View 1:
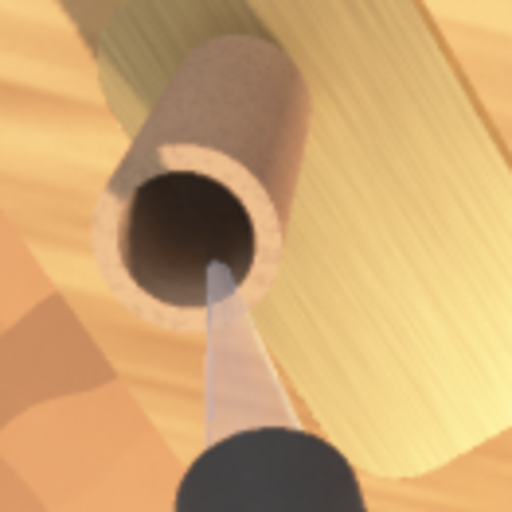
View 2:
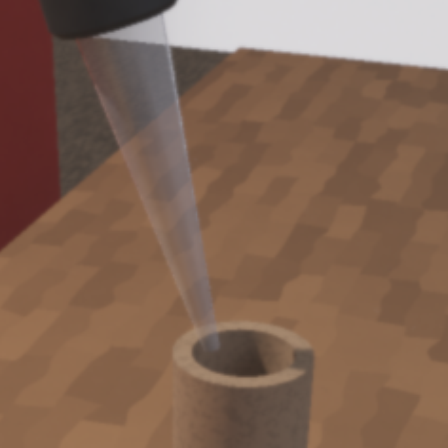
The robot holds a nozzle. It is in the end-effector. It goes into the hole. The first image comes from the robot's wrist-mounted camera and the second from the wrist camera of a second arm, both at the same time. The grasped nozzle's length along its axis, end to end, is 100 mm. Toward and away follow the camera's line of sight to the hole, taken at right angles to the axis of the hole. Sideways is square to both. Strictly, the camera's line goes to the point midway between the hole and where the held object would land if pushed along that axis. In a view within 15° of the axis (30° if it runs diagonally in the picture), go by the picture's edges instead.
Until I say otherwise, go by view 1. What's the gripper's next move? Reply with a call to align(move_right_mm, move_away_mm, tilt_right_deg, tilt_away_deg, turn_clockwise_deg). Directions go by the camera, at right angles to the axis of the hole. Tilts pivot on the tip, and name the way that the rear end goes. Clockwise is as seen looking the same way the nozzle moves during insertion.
align(-4.2, -1.8, -14, -8, 0)
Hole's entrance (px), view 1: [186, 240]
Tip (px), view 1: [217, 271]
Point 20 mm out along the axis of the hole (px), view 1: [166, 289]
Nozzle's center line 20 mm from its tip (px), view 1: [237, 364]
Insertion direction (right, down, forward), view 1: [-0.03, -0.46, 0.89]
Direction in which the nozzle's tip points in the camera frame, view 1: [-0.20, -0.64, 0.74]
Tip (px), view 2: [211, 348]
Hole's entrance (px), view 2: [243, 352]
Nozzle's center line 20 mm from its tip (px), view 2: [172, 213]
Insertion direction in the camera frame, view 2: [-0.03, 0.82, 0.57]
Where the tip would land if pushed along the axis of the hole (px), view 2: [211, 351]
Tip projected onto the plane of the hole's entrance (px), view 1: [218, 270]
